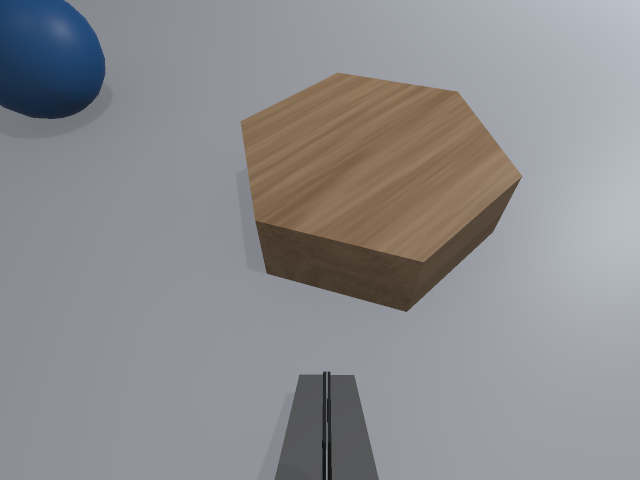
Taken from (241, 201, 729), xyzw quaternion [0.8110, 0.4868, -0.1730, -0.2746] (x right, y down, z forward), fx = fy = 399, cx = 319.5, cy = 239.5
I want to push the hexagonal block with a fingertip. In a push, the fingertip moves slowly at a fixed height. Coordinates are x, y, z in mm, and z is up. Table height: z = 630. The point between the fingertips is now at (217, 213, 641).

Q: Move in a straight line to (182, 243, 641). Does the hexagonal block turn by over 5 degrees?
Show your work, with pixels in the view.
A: The push goes from (326, 392) to (358, 231).
In the view, it goes mostly up.
The center of mass is at (367, 177).
The push's line passes through the center of mass.
Pushing up, through the center of mass, slides it with almost no turn.
Answer: No.
